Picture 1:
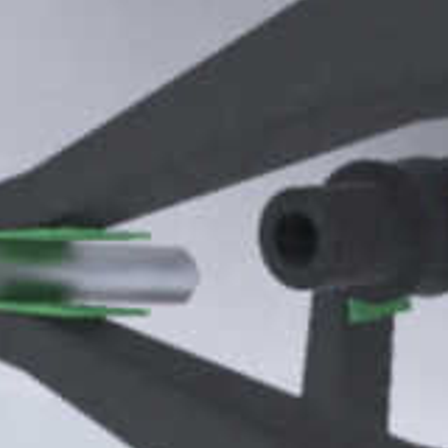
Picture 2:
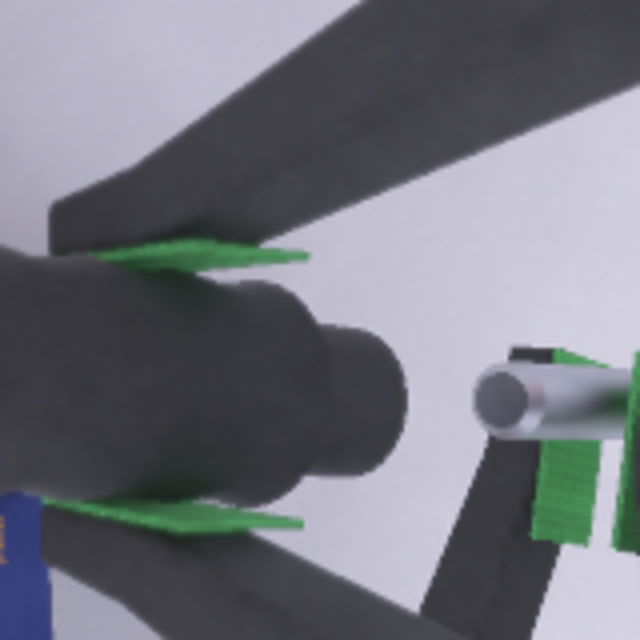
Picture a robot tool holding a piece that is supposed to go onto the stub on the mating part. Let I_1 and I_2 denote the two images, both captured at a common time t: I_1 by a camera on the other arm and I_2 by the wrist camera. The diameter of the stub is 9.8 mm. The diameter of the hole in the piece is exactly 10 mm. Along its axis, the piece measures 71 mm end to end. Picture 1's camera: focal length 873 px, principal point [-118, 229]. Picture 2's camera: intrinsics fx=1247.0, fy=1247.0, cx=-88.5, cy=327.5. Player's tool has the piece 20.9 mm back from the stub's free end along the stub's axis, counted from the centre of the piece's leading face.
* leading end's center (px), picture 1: [294, 239]
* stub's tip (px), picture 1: [185, 276]
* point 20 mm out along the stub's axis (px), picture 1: [284, 279]
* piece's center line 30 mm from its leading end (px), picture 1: [424, 226]
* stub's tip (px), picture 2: [501, 400]
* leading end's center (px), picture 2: [348, 402]
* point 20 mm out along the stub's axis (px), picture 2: [405, 397]
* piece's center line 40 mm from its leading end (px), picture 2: [74, 378]
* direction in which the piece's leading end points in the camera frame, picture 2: [0.88, 0.09, 0.46]
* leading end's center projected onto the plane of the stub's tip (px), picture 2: [449, 405]
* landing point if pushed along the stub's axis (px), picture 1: [190, 233]
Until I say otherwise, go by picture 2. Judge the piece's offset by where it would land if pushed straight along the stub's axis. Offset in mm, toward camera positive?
-7.1 mm
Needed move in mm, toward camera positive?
7.1 mm
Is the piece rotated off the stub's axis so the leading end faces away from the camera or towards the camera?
towards
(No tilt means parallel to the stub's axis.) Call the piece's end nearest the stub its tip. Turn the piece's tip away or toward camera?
away
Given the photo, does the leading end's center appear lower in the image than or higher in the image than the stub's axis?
lower
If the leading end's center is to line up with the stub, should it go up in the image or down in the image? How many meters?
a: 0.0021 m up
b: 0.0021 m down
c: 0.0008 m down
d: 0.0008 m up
d
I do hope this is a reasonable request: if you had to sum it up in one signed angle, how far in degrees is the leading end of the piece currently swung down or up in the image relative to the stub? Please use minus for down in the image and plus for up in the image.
-3°
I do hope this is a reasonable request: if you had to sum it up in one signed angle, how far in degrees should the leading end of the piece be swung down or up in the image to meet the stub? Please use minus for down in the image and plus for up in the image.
+3°
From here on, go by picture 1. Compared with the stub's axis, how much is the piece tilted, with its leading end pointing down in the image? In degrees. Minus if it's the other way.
7
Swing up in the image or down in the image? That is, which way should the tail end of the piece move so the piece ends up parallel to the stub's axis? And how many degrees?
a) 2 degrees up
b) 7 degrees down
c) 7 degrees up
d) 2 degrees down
b
